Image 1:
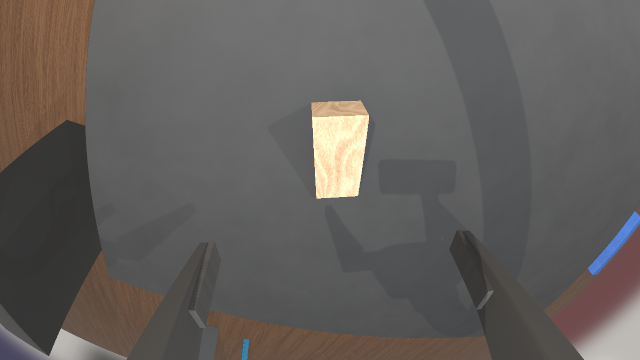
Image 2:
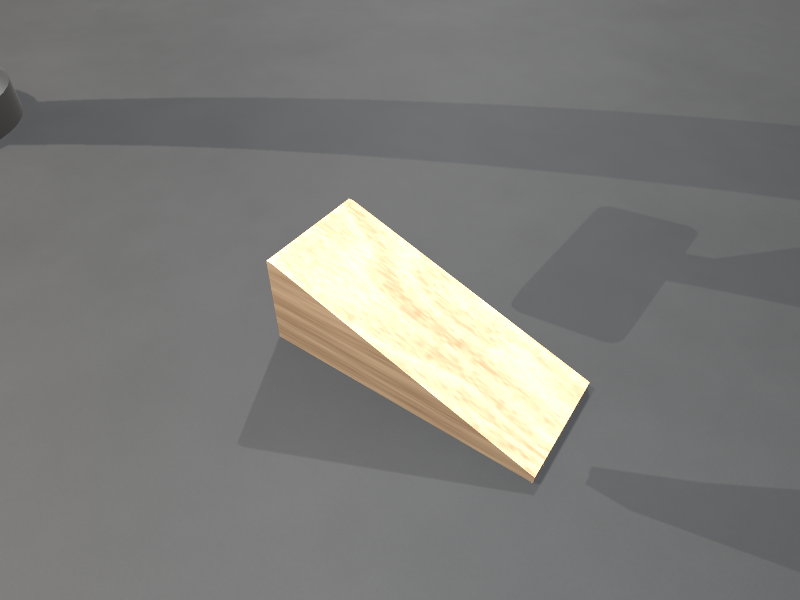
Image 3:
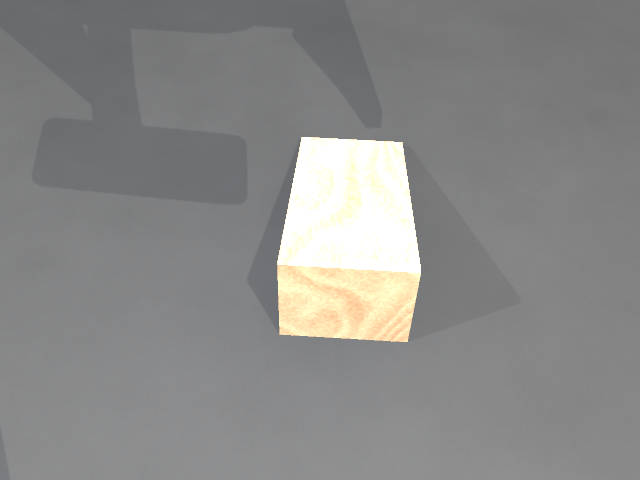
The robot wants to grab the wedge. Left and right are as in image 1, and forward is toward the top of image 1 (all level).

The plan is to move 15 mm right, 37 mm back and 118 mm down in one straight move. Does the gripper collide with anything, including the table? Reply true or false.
false
